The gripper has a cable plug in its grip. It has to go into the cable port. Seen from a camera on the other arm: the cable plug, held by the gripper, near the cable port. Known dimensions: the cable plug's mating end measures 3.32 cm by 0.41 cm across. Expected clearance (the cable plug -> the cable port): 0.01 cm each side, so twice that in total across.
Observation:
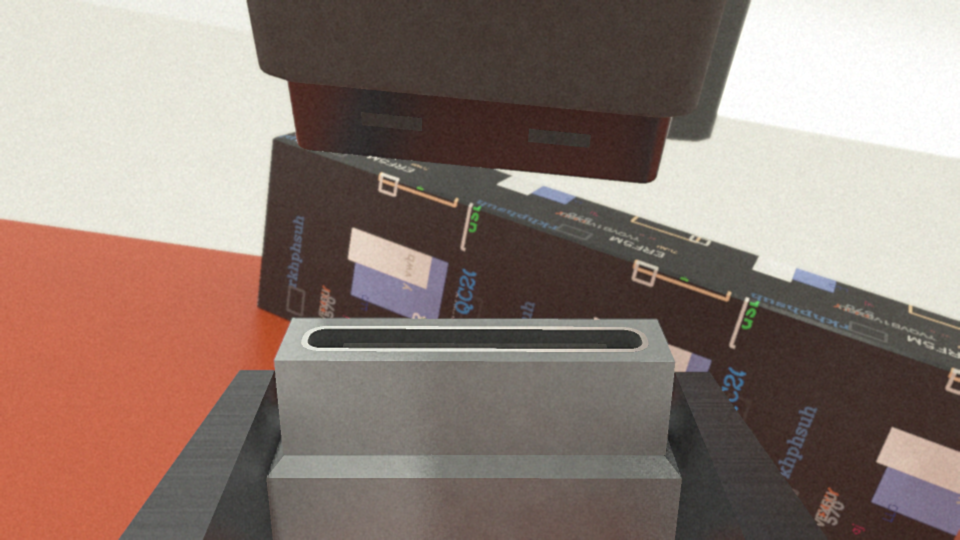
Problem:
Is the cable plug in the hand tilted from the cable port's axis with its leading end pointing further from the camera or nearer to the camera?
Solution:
Further
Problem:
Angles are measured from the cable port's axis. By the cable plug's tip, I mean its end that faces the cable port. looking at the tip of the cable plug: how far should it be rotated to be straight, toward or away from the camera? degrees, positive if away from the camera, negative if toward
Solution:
-27°
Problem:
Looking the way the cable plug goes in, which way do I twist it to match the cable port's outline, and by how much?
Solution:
Counterclockwise, 6°
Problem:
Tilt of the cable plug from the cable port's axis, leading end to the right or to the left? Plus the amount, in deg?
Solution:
1° left
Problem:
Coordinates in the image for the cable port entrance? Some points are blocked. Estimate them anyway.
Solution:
(475, 339)
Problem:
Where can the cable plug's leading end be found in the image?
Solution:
(476, 154)
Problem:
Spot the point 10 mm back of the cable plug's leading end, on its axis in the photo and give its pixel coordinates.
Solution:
(479, 63)
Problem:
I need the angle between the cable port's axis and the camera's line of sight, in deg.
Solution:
63
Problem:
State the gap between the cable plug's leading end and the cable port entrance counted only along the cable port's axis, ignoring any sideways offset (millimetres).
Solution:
19.1
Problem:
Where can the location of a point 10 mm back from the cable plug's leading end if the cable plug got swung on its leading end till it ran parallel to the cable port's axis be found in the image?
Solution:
(477, 42)
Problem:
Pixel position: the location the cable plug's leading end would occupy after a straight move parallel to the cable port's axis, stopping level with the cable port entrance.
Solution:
(475, 339)
